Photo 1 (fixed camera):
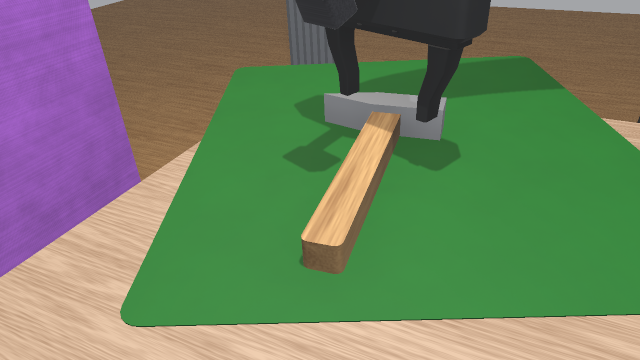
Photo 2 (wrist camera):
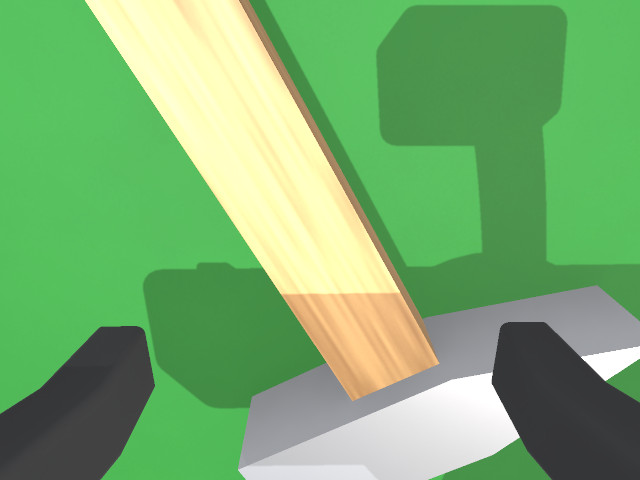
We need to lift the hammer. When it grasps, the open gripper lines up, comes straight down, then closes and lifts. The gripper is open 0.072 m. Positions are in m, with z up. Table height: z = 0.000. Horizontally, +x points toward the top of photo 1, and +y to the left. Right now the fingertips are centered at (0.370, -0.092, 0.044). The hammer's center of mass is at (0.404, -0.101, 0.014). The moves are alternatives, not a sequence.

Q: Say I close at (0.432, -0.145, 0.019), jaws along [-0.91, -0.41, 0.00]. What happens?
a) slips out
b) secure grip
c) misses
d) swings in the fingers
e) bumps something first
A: a

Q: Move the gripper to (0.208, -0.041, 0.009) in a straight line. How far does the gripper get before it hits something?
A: All the way
